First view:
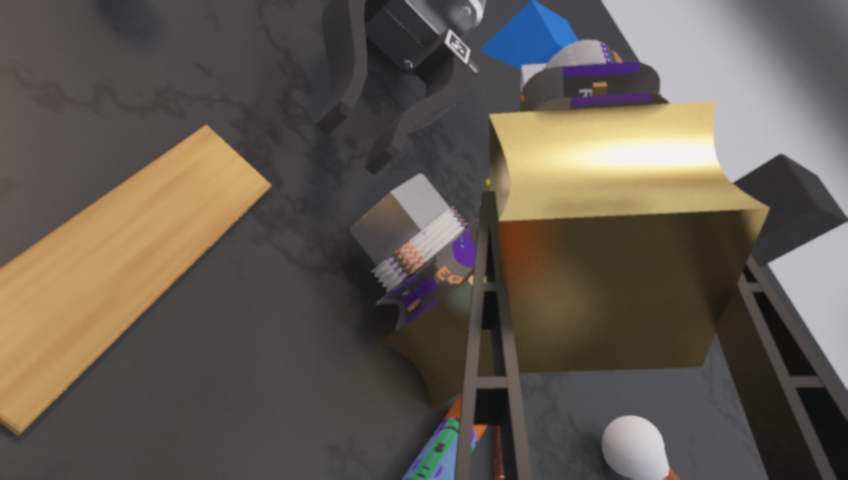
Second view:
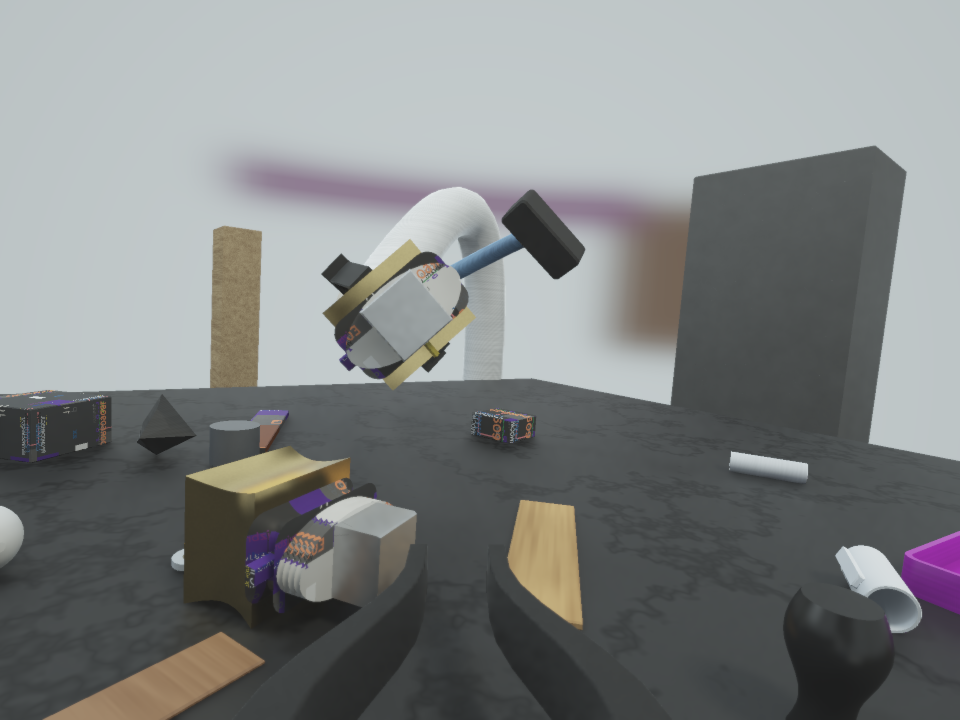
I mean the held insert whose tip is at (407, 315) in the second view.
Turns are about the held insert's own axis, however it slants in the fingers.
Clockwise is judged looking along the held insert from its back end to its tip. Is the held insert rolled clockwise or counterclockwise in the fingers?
counterclockwise
